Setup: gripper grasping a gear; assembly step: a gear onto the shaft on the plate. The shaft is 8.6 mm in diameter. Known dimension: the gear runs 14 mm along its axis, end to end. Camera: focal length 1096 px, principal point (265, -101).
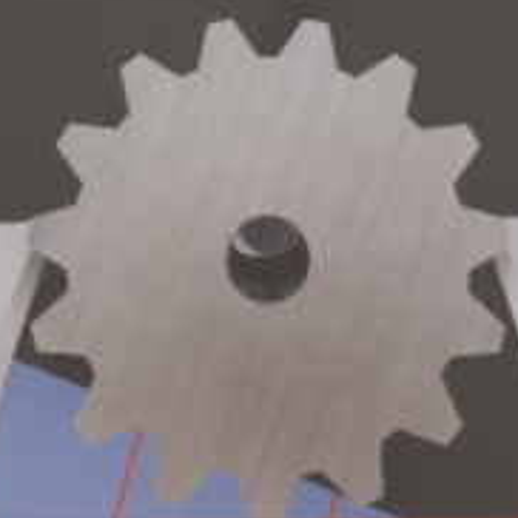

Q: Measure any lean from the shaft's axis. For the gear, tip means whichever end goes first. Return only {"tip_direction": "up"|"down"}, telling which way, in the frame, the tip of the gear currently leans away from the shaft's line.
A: {"tip_direction": "up"}
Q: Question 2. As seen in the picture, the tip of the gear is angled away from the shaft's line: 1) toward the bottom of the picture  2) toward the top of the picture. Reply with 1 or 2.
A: 2
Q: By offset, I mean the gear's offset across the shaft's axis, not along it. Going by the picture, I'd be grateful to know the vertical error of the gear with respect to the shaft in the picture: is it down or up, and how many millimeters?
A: Down, 3.3 mm
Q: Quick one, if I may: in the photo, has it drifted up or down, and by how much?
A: Down, 3.3 mm
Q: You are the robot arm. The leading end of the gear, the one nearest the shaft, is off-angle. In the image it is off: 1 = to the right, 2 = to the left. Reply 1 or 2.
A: 1
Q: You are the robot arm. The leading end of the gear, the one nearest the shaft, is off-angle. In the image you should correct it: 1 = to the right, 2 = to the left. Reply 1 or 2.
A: 2
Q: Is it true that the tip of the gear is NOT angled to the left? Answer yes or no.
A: yes
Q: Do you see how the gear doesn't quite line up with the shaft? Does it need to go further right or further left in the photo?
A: It needs to go further right.
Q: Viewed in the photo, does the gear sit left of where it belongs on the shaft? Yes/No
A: Yes
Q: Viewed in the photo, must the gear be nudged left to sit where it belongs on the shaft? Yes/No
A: No
